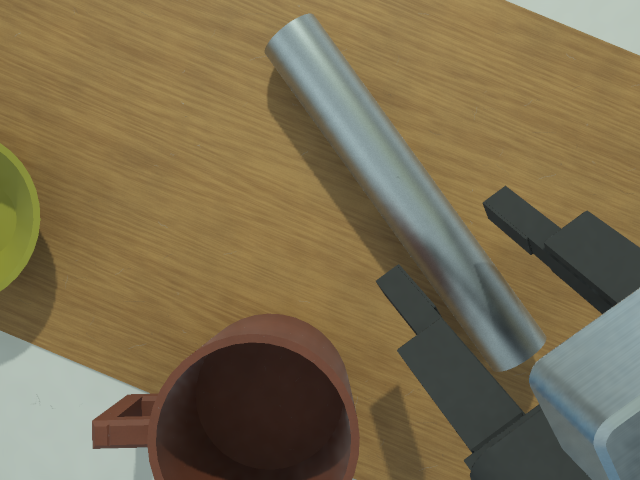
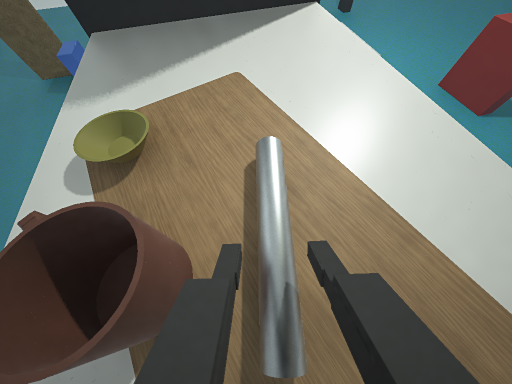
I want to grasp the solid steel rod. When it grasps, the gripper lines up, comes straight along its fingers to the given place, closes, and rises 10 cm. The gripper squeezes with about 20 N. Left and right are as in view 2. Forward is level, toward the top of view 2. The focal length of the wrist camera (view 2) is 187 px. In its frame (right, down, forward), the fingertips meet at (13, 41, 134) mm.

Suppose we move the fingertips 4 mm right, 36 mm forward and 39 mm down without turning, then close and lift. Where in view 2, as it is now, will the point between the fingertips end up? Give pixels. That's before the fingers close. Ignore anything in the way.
(274, 221)

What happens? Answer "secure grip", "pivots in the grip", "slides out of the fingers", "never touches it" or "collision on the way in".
secure grip

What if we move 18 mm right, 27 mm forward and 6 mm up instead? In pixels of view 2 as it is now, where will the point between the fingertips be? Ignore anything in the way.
(297, 211)

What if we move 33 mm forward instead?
(272, 207)

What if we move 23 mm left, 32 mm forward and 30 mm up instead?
(239, 190)

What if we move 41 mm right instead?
(331, 249)

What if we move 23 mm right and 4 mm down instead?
(305, 250)

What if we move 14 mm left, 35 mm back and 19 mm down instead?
(255, 306)

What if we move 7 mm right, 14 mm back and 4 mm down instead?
(284, 271)
